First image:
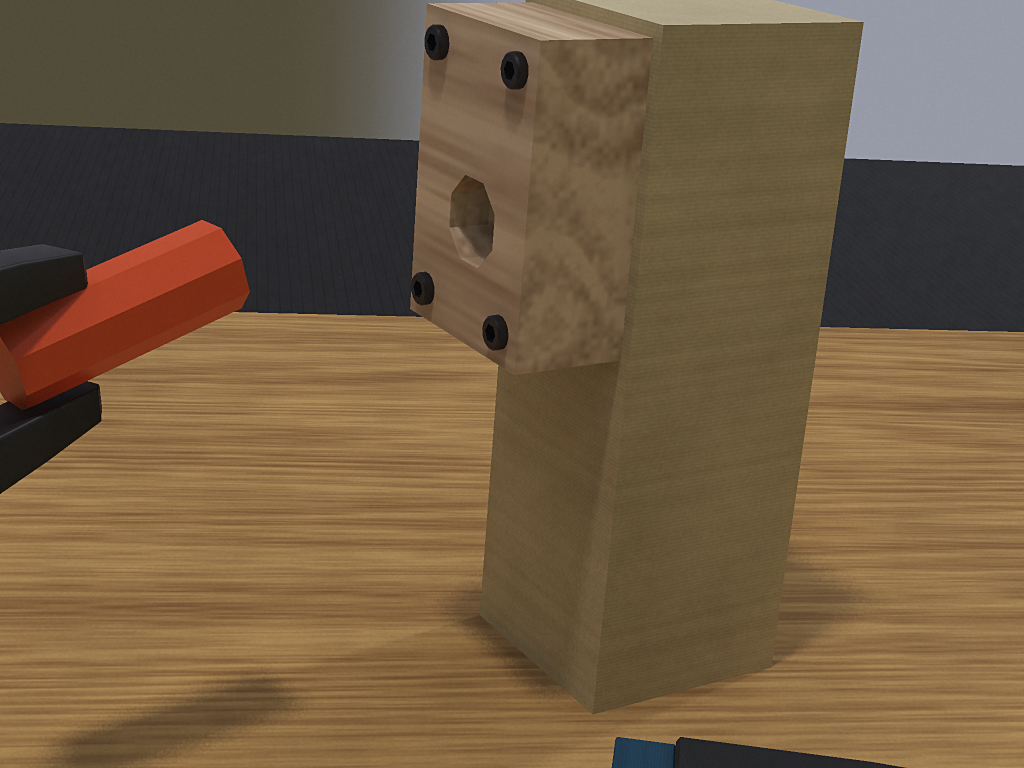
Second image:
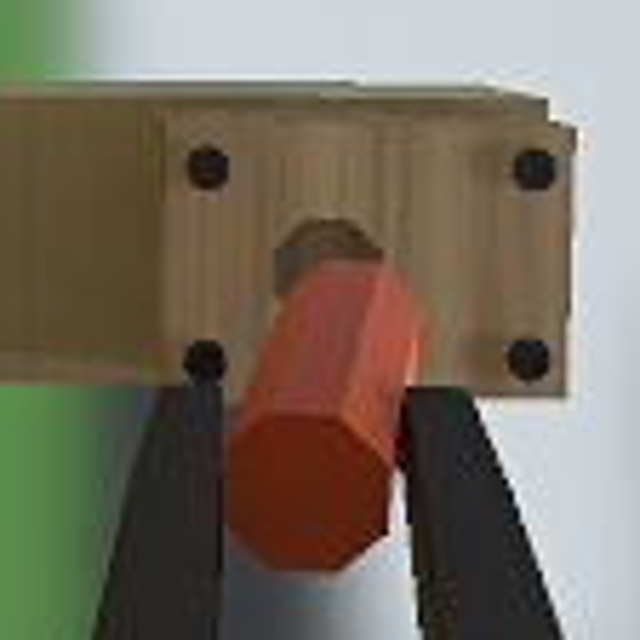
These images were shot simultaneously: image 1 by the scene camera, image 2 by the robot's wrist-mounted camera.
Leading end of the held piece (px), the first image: (221, 264)
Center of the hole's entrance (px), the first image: (471, 221)
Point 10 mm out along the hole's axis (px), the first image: (417, 226)
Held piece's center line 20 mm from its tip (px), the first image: (108, 315)
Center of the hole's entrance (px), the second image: (326, 274)
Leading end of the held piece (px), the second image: (351, 324)
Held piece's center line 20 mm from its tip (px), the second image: (328, 404)
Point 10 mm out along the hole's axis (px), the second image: (339, 288)
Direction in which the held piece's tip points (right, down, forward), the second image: [0.18, -0.25, 0.95]
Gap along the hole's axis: 4.25 cm
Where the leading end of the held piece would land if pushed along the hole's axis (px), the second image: (294, 257)
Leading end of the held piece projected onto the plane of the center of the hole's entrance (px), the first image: (463, 242)

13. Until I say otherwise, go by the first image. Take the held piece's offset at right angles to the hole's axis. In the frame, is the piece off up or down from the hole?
down

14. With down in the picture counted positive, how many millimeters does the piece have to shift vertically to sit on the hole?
-3.3 mm

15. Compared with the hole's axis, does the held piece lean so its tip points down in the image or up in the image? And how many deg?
17° up

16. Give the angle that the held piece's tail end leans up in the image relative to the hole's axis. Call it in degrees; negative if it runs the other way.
-17

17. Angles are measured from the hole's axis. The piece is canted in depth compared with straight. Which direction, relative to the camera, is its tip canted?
Away from the camera

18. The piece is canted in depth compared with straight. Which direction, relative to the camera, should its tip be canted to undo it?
Toward the camera

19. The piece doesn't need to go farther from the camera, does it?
No, it doesn't.

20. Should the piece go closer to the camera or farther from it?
Closer
